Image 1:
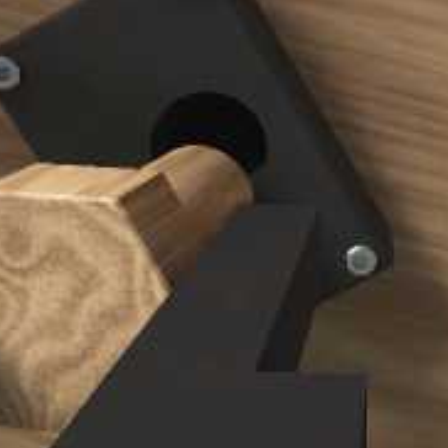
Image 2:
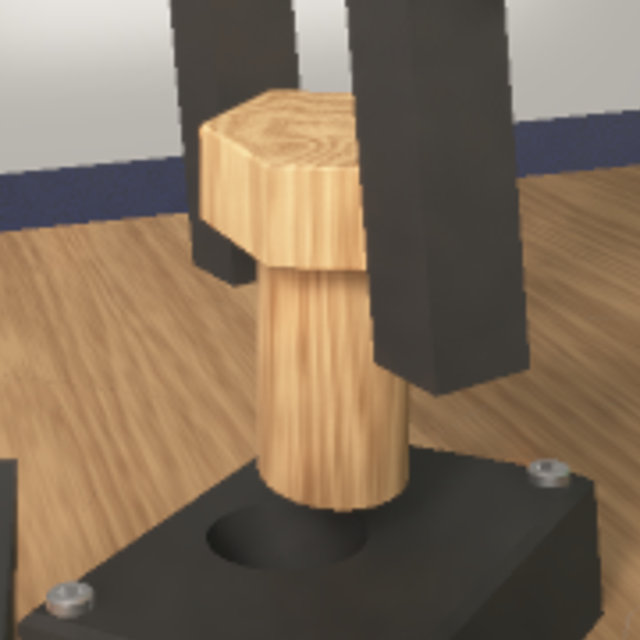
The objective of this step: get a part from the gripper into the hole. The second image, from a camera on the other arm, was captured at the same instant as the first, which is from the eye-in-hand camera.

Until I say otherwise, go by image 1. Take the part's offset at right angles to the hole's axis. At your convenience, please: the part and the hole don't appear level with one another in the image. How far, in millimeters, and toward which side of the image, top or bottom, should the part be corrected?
Toward the top, 8.6 mm

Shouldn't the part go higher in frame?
Yes

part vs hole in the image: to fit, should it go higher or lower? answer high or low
high

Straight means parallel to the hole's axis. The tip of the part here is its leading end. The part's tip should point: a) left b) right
a

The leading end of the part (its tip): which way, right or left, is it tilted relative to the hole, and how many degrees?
Right, 10°

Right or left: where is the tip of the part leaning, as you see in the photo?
right
